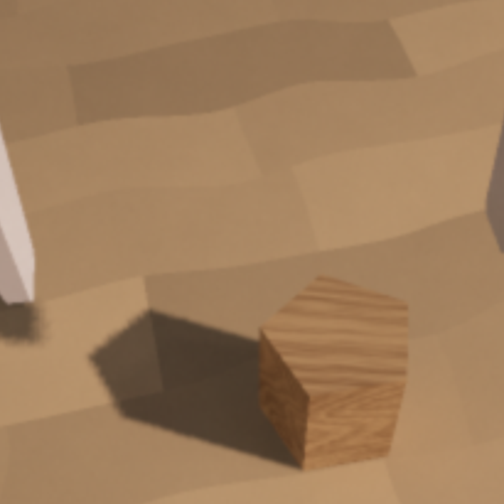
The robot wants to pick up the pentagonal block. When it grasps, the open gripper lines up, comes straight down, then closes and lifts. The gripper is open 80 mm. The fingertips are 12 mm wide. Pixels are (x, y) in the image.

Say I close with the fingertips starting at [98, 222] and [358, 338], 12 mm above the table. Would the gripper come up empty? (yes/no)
yes
